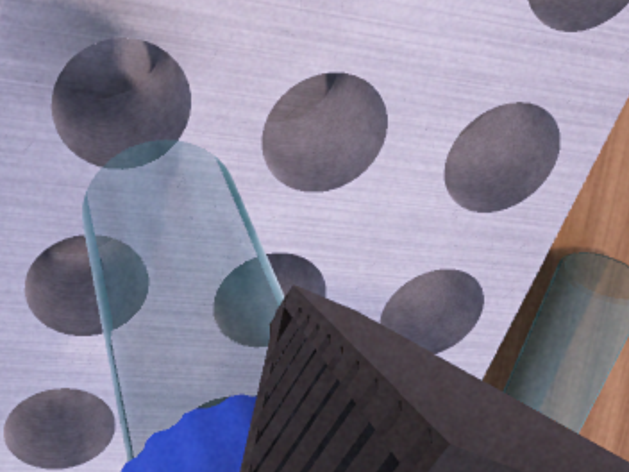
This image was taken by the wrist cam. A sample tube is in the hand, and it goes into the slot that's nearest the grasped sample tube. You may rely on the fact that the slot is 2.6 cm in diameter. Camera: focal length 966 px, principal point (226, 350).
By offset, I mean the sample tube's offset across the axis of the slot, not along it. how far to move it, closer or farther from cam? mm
closer, 2.6 mm

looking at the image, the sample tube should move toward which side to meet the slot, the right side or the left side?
the left side

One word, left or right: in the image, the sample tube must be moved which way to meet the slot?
left
